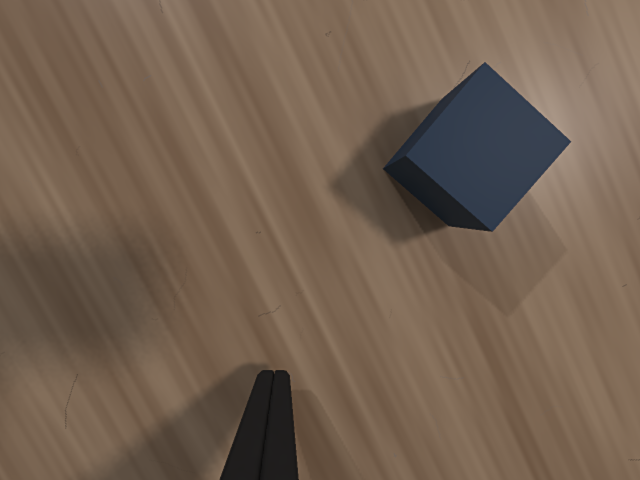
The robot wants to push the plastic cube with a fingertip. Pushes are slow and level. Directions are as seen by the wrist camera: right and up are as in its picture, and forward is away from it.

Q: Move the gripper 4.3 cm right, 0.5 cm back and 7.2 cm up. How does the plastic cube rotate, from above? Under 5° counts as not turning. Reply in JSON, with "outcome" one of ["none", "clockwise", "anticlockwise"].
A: {"outcome": "clockwise"}
